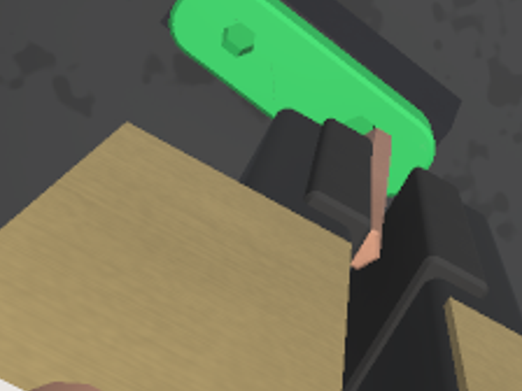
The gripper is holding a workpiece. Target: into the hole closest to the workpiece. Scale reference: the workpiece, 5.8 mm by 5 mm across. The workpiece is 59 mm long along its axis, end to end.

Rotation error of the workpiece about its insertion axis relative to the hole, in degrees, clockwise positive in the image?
-9
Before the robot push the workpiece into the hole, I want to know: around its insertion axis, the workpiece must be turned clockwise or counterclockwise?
Clockwise
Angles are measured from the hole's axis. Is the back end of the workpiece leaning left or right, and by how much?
Left, 3°
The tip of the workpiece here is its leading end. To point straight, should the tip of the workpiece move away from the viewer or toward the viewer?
toward
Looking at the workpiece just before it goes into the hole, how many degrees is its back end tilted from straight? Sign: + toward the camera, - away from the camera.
+6°
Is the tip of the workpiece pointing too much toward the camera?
No
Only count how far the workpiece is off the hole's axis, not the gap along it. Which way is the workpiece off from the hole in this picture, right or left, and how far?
Right, 3 mm
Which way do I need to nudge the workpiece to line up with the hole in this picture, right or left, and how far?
Left, 3 mm
